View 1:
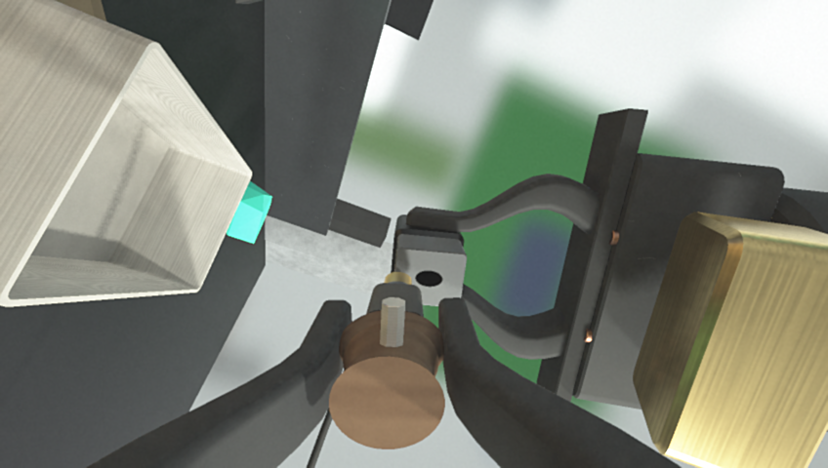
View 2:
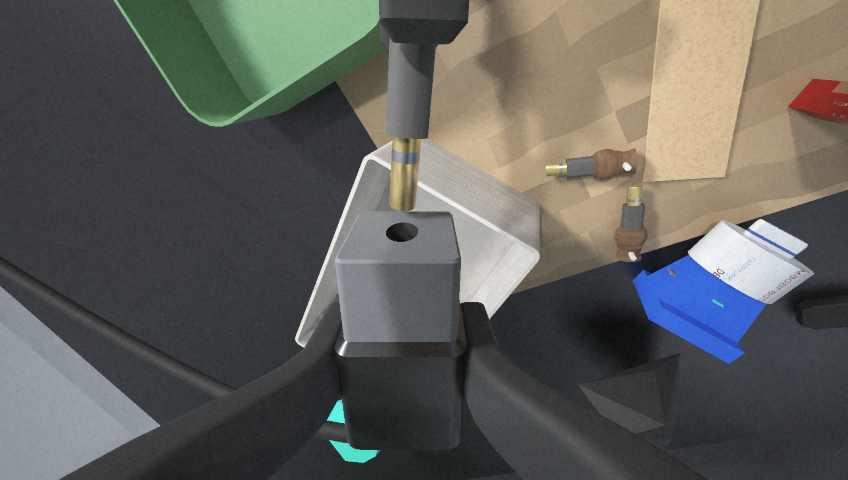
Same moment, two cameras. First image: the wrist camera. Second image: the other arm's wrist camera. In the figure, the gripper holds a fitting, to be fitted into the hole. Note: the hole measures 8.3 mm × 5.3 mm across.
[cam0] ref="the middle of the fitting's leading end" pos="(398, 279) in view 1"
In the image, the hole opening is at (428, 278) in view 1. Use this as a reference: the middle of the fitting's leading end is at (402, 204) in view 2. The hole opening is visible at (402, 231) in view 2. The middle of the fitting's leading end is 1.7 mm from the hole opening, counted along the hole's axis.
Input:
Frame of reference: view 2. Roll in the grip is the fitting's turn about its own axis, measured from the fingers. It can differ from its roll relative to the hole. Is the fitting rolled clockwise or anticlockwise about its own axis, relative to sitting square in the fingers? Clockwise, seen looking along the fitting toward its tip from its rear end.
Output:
clockwise
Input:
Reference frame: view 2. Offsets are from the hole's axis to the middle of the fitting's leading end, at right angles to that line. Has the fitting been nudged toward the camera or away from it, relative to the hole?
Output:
Away from it
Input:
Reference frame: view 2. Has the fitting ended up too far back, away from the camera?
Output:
Yes
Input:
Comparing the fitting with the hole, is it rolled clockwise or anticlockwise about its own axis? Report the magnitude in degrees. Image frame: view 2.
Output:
anticlockwise, 2°
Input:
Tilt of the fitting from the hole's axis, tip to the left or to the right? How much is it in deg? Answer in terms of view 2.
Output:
left, 5°
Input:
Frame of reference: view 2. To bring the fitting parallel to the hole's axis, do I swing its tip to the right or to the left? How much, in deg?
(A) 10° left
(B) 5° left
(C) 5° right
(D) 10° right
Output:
C
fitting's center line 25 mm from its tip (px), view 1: (395, 316)
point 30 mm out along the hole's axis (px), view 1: (436, 335)
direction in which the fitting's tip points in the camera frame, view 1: [-0.02, -0.18, 0.98]
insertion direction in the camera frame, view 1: [-0.01, -0.26, 0.96]
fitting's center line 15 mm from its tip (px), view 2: (407, 121)
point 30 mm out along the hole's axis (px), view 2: (395, 22)
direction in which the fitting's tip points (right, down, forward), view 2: [-0.09, 0.92, 0.39]
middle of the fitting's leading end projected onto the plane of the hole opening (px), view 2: (402, 213)
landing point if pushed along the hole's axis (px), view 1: (398, 277)
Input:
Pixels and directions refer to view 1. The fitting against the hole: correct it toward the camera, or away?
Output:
away
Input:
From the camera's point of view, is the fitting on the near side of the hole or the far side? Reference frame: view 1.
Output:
The near side.
